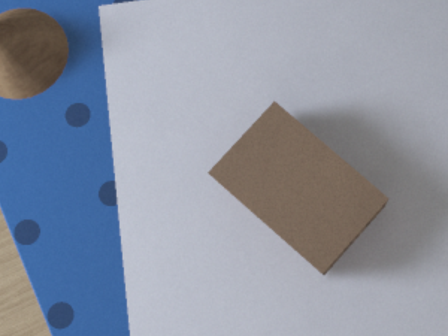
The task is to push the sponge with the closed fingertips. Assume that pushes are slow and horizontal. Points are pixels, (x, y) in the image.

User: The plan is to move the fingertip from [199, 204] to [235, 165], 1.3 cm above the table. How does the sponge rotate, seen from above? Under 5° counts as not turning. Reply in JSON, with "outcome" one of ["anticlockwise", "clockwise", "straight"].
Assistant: {"outcome": "clockwise"}
